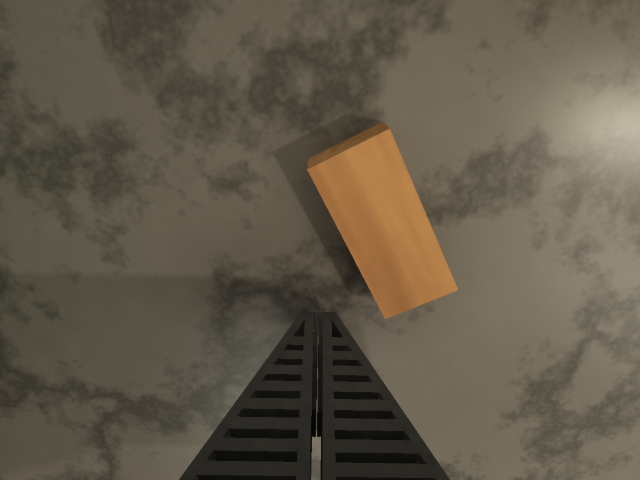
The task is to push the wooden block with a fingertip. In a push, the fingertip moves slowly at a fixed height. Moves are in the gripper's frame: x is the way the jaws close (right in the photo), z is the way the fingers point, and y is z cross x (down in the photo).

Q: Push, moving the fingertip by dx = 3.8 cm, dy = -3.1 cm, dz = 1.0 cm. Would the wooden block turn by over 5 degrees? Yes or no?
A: Yes

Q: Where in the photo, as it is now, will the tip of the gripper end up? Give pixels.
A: (456, 233)

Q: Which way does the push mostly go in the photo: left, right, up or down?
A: right

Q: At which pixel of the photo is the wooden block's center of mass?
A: (384, 225)
